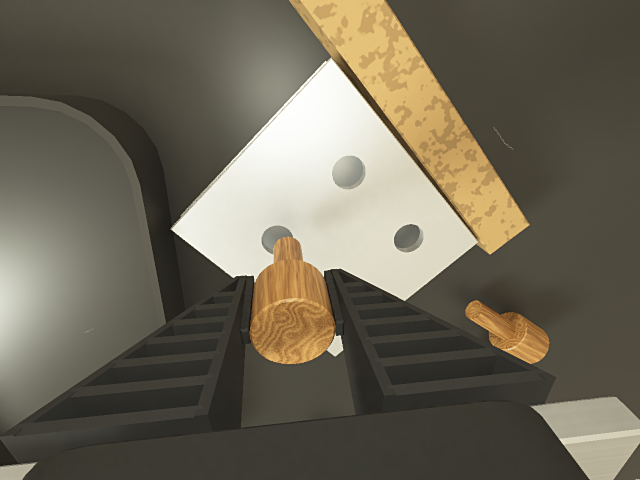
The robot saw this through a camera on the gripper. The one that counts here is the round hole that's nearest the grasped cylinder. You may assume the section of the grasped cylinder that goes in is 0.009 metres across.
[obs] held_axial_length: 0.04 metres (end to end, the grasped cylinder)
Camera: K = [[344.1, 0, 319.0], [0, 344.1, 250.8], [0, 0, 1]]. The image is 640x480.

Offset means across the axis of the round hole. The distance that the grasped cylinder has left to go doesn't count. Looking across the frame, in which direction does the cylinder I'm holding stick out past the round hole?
To the right.
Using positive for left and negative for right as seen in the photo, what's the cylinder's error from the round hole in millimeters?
-3.3 mm
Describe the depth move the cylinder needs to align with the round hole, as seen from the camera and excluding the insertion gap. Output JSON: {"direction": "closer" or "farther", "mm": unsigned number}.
{"direction": "farther", "mm": 1.3}
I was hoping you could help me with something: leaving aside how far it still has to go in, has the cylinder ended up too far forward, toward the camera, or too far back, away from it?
forward
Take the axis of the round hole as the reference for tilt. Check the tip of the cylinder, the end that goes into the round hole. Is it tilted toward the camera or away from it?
Toward the camera
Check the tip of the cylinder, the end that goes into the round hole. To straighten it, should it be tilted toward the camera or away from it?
Away from it
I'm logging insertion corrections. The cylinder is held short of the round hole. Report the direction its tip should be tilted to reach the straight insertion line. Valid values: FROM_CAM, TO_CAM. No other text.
FROM_CAM
